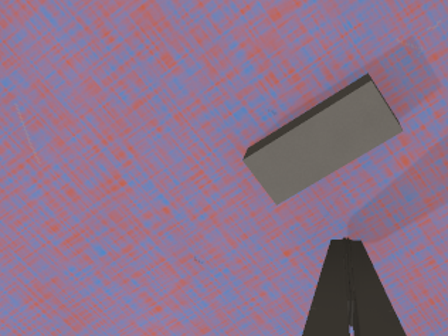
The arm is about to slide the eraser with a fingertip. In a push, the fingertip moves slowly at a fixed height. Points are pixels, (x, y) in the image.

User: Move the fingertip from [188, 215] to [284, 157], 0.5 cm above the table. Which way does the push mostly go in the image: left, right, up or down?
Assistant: right

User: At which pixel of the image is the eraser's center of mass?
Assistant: [321, 140]

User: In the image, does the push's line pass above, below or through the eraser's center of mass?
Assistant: Through it

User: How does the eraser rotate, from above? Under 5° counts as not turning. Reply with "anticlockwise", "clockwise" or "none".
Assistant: none
